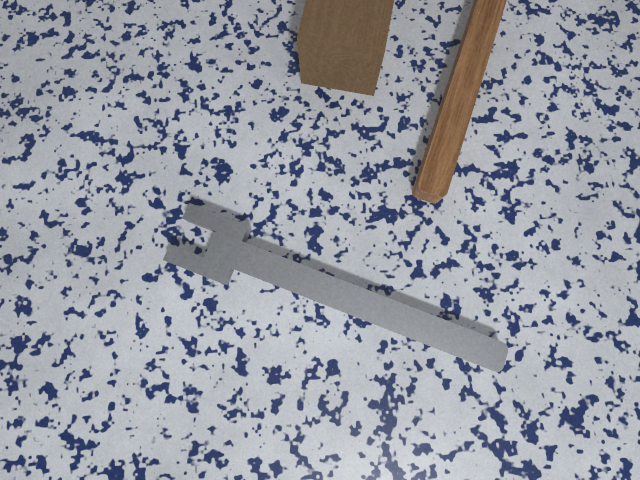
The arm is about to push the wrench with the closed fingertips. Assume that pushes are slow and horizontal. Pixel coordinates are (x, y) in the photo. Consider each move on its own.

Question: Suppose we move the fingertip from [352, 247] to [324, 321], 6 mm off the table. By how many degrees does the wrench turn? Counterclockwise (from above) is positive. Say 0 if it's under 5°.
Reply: -20

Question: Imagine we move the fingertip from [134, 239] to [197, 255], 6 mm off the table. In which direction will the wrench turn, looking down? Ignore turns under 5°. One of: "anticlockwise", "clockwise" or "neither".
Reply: neither

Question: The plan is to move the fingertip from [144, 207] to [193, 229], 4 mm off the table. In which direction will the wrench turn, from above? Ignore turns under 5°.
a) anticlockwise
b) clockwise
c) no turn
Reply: c

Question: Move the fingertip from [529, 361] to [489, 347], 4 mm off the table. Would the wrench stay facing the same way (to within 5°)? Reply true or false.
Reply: true

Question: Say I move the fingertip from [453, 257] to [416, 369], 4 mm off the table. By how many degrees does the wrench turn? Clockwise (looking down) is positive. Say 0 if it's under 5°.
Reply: 20

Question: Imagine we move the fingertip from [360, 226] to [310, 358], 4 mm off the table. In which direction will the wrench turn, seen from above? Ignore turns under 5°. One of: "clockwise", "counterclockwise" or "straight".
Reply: clockwise
